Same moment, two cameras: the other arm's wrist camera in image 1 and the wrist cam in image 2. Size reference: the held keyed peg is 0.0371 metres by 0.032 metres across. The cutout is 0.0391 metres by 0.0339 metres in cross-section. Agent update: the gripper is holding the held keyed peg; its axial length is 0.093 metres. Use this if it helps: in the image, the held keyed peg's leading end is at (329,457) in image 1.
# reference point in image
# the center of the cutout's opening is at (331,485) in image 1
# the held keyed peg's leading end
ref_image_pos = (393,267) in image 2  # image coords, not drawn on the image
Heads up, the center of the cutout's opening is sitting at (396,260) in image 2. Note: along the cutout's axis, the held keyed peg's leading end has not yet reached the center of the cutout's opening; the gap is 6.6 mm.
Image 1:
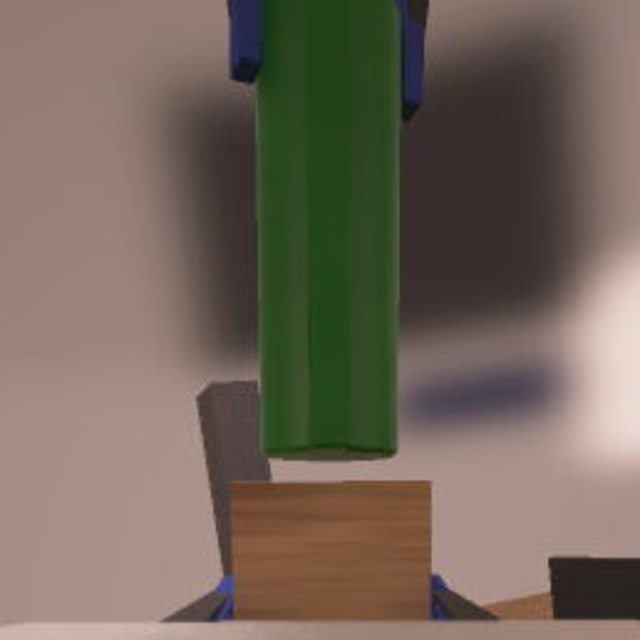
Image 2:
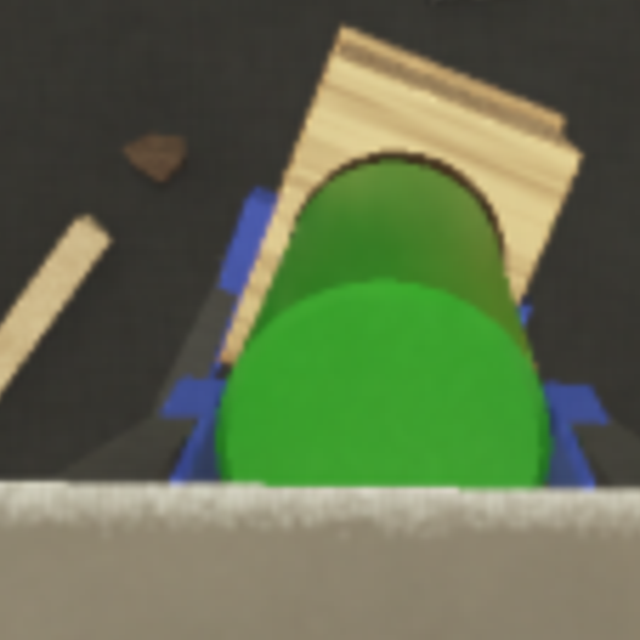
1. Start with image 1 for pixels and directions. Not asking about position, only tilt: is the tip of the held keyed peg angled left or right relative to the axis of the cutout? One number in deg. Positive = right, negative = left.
0
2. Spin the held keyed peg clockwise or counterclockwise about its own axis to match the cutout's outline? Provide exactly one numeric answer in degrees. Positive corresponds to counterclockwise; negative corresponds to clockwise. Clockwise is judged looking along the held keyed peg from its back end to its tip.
0
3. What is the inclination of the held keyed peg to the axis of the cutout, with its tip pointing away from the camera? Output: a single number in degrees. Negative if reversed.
0
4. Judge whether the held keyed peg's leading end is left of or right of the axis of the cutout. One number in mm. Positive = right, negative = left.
-0.5
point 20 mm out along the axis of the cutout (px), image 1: (331,398)
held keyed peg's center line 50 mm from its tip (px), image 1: (328,231)
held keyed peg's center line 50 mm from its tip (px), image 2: (389,344)
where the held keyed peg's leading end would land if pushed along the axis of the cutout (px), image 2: (393,259)
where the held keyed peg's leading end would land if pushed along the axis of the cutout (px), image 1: (329,485)
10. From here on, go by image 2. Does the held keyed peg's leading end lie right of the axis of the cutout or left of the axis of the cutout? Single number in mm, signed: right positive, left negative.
-0.4
